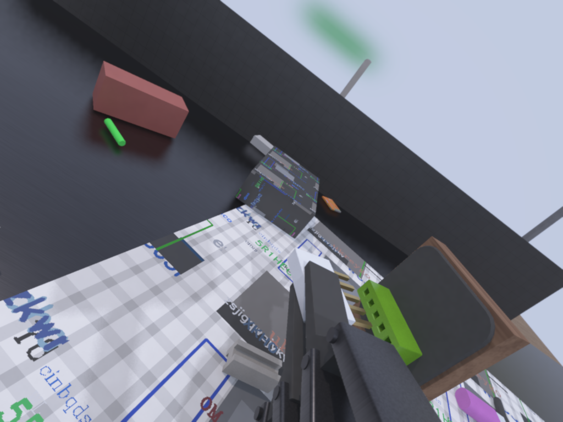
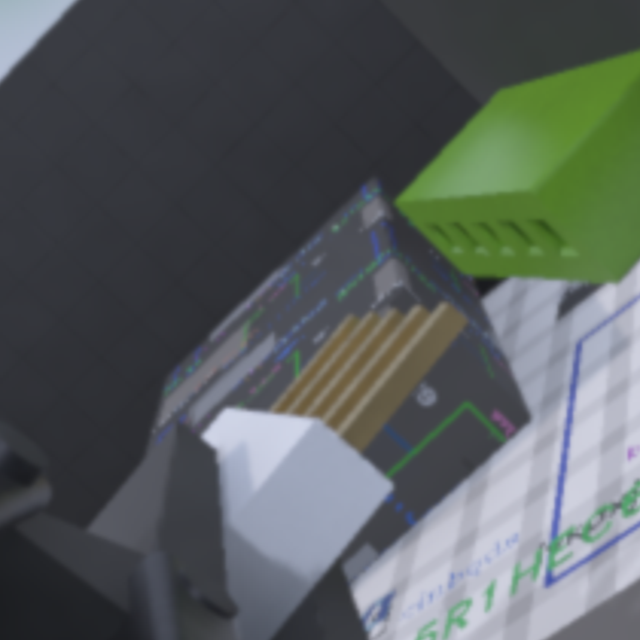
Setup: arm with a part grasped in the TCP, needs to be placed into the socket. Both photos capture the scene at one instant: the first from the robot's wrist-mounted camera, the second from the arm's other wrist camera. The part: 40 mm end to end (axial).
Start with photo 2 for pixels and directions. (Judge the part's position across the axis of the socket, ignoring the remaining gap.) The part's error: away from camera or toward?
Away from the camera.
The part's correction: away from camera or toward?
Toward the camera.
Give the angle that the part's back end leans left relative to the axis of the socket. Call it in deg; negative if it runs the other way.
-3
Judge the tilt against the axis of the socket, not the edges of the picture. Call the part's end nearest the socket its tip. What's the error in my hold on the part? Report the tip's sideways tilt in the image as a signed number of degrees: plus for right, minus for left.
-3°
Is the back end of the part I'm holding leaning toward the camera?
Yes.
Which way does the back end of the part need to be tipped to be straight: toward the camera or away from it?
The back end needs to be tipped away from the camera.
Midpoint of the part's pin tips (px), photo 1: (358, 300)
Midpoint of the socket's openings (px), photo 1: (375, 314)
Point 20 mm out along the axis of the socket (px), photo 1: (348, 302)
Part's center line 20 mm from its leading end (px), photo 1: (330, 291)
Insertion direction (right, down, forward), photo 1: [0.82, 0.44, 0.37]
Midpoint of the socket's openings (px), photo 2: (492, 238)
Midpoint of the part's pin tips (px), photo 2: (402, 317)
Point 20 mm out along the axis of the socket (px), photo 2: (351, 389)
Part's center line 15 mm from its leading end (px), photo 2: (306, 433)
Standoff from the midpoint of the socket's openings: 10.8 mm
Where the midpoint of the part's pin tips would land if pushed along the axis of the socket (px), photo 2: (475, 239)
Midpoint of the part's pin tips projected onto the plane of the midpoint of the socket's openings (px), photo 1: (371, 306)
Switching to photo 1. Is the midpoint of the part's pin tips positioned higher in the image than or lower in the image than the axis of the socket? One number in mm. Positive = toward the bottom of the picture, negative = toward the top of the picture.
-3.3
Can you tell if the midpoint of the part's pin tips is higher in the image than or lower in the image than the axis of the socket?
Higher
